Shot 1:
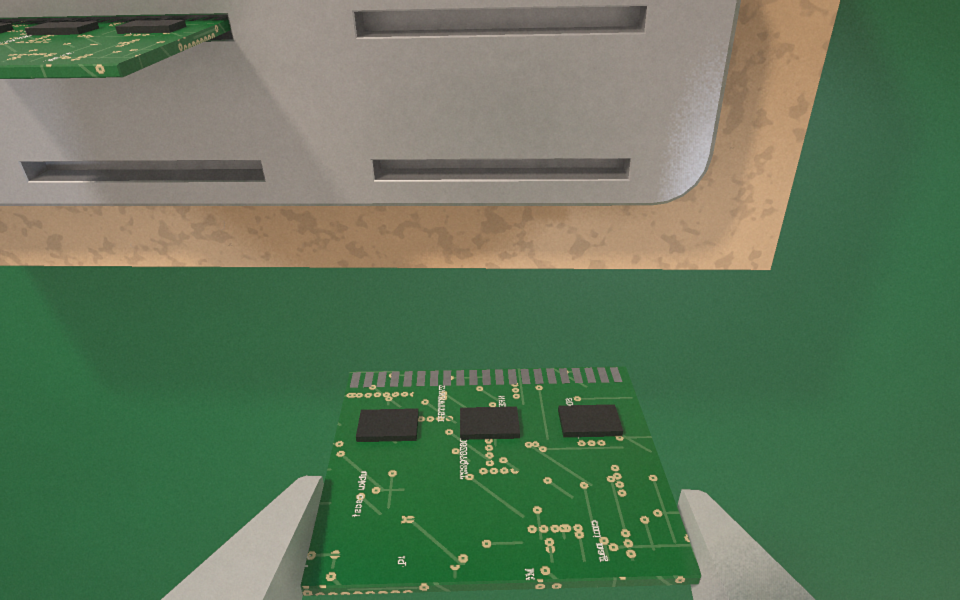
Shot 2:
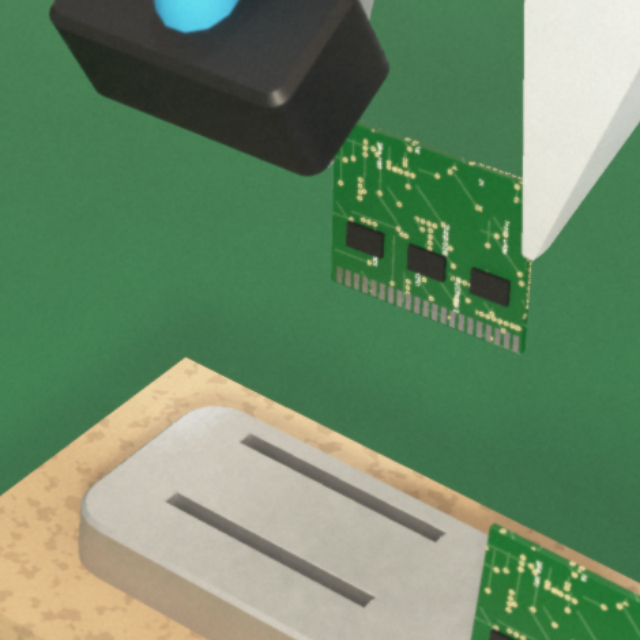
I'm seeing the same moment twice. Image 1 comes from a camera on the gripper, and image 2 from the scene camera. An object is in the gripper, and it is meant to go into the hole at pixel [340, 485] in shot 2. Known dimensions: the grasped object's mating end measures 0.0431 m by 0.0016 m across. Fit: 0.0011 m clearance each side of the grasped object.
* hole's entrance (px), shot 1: (499, 170)
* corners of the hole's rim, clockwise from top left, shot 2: (239, 441), (250, 432), (446, 531), (435, 541)
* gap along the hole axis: 29 mm
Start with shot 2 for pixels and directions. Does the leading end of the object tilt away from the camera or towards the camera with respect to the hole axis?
towards
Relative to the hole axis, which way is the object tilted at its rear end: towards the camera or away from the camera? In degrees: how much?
2° away
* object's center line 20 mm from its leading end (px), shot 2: (430, 225)
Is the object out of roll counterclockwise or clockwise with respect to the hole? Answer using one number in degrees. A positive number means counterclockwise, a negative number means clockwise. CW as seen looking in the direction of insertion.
-1
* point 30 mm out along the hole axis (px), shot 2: (356, 360)
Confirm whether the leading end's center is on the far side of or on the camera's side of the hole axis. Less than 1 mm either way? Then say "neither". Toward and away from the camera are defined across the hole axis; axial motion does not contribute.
far side
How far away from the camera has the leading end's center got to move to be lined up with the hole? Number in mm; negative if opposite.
-19
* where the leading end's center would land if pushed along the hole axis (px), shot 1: (495, 278)
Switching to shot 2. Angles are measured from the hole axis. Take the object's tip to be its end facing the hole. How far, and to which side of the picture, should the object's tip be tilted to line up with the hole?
4° to the left
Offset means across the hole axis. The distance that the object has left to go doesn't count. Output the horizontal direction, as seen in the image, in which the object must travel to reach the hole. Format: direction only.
left
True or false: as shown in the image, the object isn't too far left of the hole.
True
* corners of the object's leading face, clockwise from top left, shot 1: (351, 370), (623, 365), (622, 373), (352, 378)
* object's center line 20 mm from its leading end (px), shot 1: (495, 469)
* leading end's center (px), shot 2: (425, 315)
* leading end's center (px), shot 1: (488, 372)
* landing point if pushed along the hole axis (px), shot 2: (409, 433)
